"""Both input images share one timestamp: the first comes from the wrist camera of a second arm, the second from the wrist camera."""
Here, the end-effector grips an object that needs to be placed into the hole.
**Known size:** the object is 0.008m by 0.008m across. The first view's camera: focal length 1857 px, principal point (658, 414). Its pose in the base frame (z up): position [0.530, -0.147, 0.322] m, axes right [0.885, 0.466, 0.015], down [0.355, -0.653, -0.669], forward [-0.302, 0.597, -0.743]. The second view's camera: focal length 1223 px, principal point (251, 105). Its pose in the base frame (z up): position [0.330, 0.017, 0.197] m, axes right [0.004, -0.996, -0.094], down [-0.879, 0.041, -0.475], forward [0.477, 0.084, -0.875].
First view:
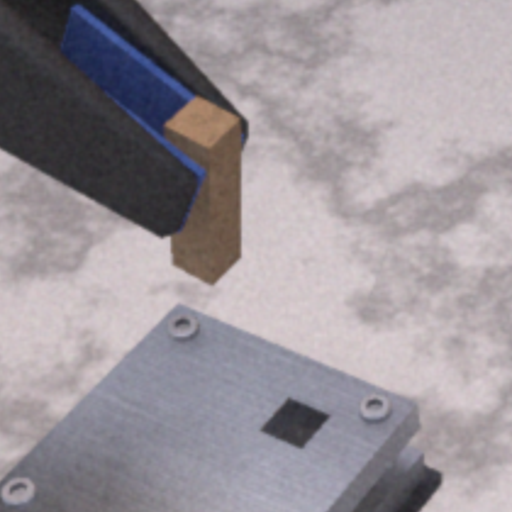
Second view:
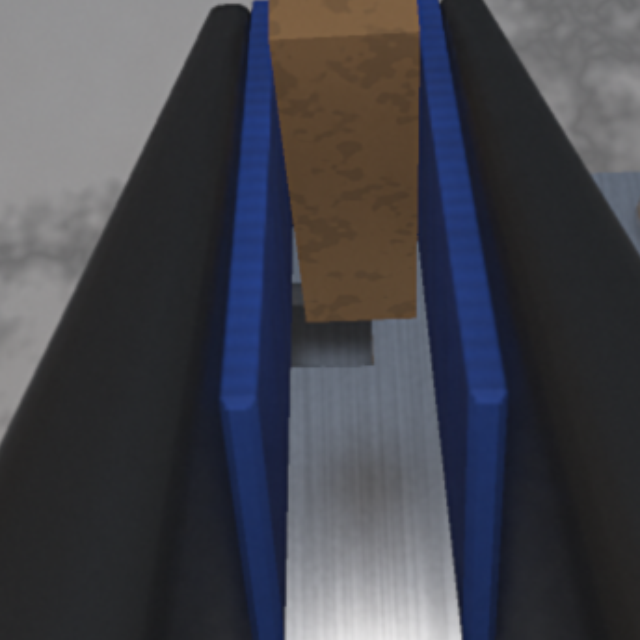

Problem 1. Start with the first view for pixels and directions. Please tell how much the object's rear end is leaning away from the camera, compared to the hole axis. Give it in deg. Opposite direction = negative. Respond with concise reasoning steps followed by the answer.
If it were straight, the object would be seen about 48° from end-on
It's seen about 42° from end-on
Its rear end leans 48 - 42 = 6° closer to the camera, so its lower end points farther from the camera
Answer: -6
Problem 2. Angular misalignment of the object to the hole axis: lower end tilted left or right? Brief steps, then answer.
Lower end at (207, 261)
30 mm back along its center line: (203, 129)
If it were straight, that would be at (174, 118)
The difference has a component of 25.5 px right
At about 6.69 px/mm, that's 25.5 / 6.69 = 3.8 mm
Its rear end leans asin(3.8 / 30) = 7° that way, so its lower end points left
Answer: left
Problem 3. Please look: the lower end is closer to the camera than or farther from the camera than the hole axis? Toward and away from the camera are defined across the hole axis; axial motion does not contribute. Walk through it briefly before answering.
The first view: lower end at (207, 261), hole at (295, 422)
The second view: lower end at (359, 272), hole at (327, 323)
Let g be the gap along the axis, d the offset away from the first view's camera, and s the offset to the right in the first view
s ≈ -9.0 mm
In the first view it looks 28.9 mm out along the axis: 0.68 g + 0.74 d + 0.01 s = 28.9
In the second view it looks 3.5 mm out along the axis: 0.32 g - 0.6 d + 0.74 s = 3.5
Solving: g = 38.6 mm, d = 3.7 mm
Answer: farther
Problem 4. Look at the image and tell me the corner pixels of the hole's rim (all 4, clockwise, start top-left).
(289, 397), (331, 415), (301, 448), (259, 430)
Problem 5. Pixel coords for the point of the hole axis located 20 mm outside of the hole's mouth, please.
(280, 345)
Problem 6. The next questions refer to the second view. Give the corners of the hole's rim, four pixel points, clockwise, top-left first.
(284, 284), (368, 281), (372, 364), (285, 366)
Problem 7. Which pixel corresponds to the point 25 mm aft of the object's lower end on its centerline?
(346, 59)
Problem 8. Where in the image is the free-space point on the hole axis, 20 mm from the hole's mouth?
(319, 255)
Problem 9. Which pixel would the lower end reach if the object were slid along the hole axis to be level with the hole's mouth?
(365, 406)
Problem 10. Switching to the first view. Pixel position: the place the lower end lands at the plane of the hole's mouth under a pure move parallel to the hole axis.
(242, 418)
